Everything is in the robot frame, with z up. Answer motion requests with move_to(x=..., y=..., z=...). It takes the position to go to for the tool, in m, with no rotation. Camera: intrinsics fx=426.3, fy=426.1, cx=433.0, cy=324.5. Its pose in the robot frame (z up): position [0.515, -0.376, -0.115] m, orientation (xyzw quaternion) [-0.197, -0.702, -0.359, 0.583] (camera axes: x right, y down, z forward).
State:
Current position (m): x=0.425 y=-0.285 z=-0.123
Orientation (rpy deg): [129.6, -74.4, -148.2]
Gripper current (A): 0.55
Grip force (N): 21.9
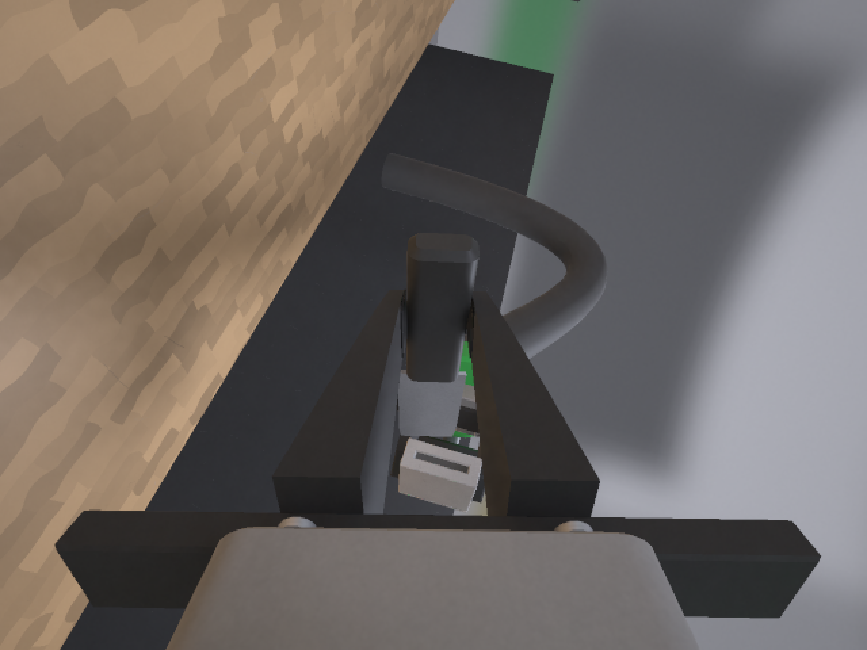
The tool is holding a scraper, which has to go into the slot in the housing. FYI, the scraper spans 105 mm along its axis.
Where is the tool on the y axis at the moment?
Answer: -0.285
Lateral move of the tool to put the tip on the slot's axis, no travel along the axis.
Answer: move_to(x=0.425, y=-0.286, z=-0.114)
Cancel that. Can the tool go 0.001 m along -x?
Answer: move_to(x=0.424, y=-0.285, z=-0.123)
